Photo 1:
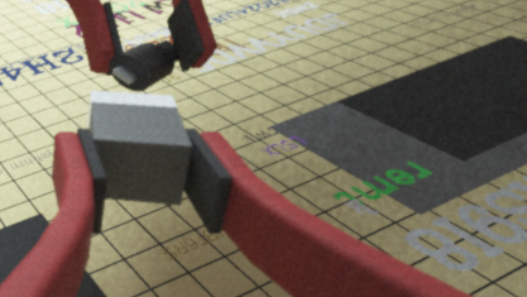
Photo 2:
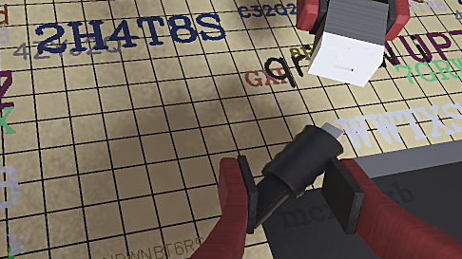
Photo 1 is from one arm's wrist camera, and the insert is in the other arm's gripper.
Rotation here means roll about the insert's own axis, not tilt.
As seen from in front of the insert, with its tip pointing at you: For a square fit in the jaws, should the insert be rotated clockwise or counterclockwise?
Counterclockwise
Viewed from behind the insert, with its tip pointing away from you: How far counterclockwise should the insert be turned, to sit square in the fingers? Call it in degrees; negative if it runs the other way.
-24.8
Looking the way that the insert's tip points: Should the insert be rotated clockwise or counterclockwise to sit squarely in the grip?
Clockwise
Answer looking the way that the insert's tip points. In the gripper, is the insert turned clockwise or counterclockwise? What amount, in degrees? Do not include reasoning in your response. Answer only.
24.8° counterclockwise
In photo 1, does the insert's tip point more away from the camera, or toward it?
Toward
